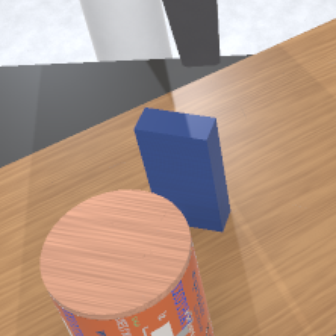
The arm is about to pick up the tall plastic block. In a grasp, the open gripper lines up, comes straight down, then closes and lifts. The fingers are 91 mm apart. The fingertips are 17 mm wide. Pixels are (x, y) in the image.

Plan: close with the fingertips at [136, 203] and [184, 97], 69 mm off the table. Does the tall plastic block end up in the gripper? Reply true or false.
true
